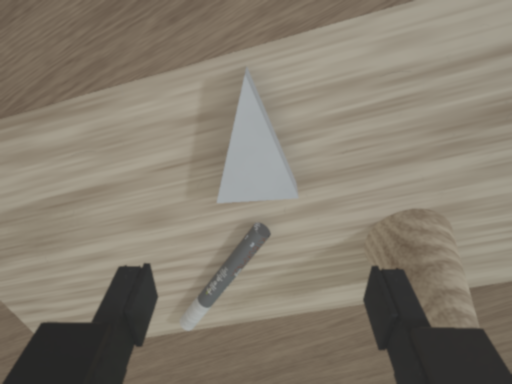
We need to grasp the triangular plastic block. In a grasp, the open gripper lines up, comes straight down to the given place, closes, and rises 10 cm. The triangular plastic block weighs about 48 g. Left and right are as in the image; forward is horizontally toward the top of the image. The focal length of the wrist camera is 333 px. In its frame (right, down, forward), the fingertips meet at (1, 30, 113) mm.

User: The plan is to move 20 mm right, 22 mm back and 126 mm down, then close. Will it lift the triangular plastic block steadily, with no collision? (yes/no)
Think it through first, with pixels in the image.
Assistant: Open fingertips: (238, 164) and (342, 164)
Their height above the table: 10 mm
Way in: a finger hits the triangular plastic block at (235, 182).
Answer: no
